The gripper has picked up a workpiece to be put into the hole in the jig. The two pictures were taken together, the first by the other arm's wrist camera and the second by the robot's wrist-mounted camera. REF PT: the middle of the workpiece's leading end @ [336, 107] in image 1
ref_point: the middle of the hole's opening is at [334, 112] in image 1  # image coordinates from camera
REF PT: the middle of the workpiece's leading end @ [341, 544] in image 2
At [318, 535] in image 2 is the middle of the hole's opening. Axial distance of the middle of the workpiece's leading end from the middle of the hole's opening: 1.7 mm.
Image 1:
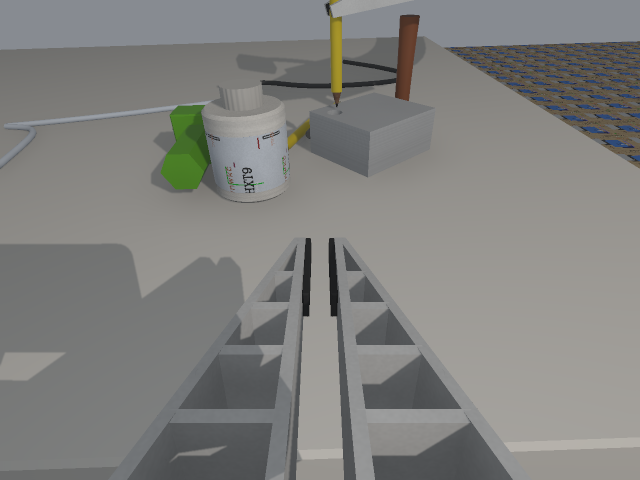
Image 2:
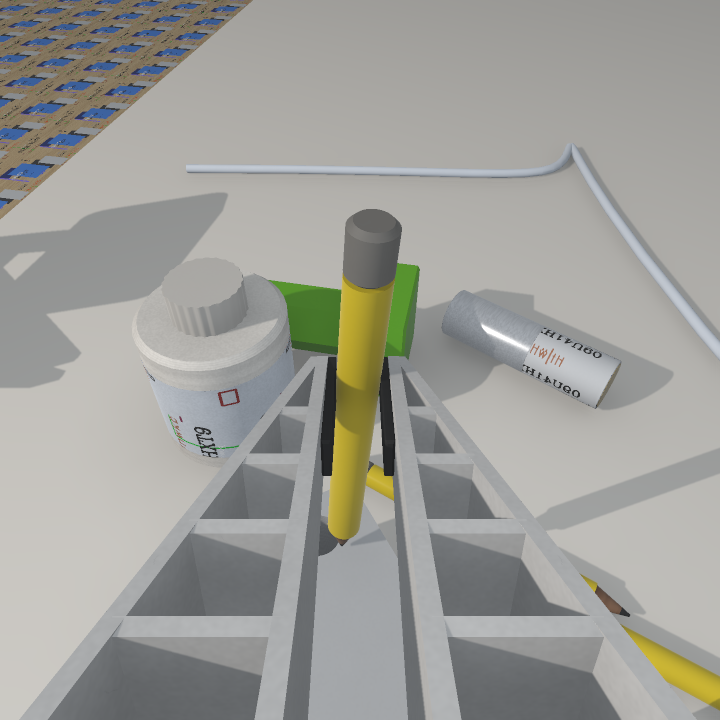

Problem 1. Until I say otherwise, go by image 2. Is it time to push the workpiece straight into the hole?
Not yet. Swing the workpiece's top 4° to the left, pivoting on its bottom. Shift the workpiece 6.1 mm to the left and 4.3 mm further from the camera. Then push it straight in.
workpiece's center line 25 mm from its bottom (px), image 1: [336, 71]
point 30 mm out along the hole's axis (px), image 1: [334, 69]
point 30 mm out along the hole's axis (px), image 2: [311, 474]
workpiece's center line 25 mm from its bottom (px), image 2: [346, 495]
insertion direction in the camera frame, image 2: [0.00, 0.69, 0.72]
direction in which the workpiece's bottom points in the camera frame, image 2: [-0.07, 0.69, 0.72]
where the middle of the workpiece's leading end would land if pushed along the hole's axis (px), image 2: [341, 547]
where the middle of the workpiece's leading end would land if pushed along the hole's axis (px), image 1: [336, 109]
